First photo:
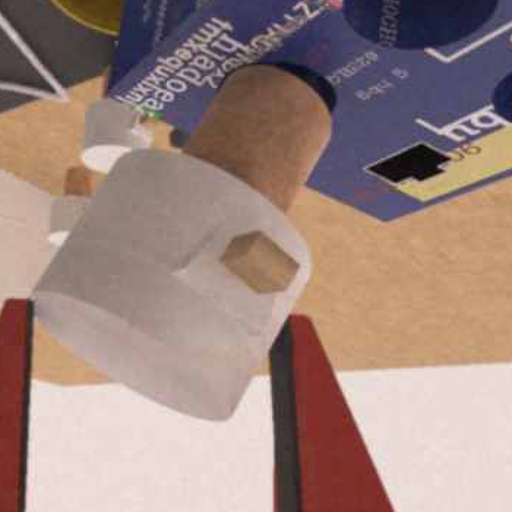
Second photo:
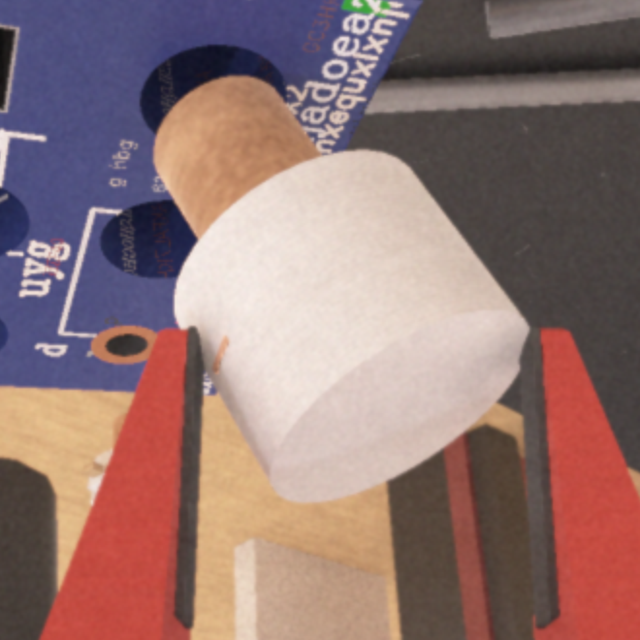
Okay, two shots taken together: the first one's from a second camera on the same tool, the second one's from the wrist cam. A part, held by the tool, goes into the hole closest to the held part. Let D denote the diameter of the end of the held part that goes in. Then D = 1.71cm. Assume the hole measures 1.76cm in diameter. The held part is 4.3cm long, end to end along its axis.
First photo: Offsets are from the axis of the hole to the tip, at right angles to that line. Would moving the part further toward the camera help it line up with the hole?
No

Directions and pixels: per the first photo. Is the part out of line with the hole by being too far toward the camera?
Yes

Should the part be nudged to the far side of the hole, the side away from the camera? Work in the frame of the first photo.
Yes

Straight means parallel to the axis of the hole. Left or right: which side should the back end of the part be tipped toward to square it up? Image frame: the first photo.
Right

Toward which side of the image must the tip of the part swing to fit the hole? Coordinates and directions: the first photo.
Left

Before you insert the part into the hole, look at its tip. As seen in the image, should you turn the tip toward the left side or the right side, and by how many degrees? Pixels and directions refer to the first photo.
The left side, 20 degrees

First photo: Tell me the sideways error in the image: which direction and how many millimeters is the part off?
Right, 0.6 mm

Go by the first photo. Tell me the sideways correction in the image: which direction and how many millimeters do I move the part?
Left, 0.6 mm

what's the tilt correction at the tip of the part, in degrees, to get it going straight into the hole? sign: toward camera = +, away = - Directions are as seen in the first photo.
+4°

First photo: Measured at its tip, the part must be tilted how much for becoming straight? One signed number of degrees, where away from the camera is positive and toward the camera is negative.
-4°

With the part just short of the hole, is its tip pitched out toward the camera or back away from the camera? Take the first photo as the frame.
Back away from the camera
